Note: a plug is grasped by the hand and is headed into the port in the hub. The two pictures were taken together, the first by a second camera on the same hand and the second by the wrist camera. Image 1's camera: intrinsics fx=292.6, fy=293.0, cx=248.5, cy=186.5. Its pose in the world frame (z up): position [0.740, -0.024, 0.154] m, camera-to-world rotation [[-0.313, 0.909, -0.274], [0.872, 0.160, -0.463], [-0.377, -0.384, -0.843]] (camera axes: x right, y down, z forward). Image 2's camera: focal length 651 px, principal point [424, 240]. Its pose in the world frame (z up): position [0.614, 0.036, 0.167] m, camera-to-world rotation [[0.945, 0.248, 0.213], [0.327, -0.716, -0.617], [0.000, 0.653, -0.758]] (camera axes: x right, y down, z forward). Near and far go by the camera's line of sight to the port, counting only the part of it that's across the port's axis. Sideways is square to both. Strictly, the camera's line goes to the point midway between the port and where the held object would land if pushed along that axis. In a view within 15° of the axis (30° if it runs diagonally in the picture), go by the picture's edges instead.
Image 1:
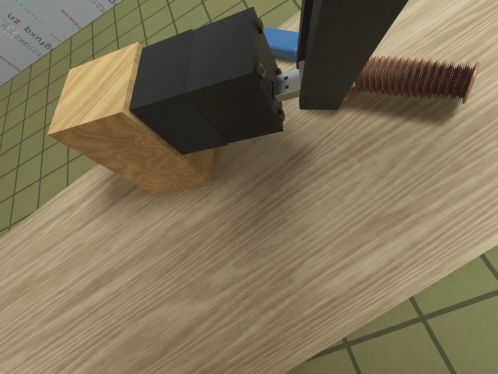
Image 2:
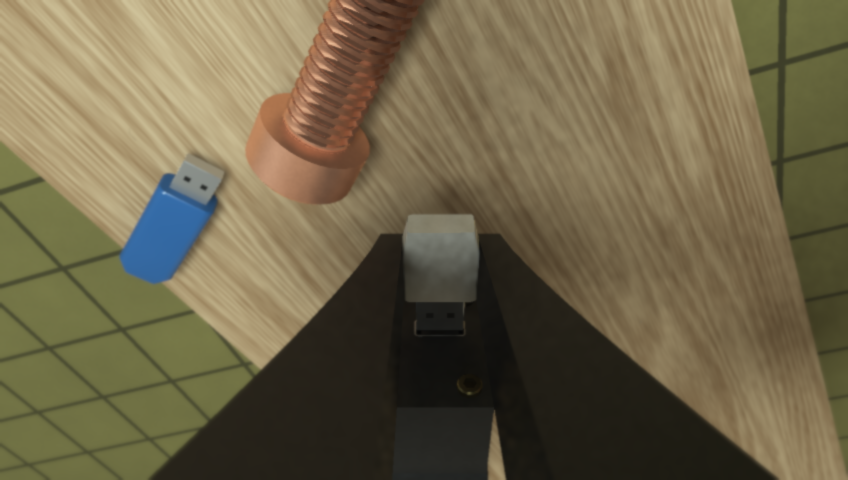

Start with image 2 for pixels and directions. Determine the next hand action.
It's lined up and straight, so guide it straight in.
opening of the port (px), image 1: [272, 90]
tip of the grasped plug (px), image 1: [275, 89]
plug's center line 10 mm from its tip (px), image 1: [297, 83]
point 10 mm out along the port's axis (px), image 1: [294, 84]
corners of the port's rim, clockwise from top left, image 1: [270, 76], [273, 83], [274, 104], [271, 97]
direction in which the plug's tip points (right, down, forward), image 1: [-0.93, 0.15, 0.34]
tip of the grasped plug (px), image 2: [439, 324]
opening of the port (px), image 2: [439, 327]
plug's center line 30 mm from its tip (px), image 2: [440, 236]
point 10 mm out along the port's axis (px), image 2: [440, 301]
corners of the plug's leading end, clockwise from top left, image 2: [416, 317], [462, 317], [463, 330], [416, 330]
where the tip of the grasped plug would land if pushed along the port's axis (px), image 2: [439, 327]
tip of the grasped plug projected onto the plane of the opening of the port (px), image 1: [272, 90]
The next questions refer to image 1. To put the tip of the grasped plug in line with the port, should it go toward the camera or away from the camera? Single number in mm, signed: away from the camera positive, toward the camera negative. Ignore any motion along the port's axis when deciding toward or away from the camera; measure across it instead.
0
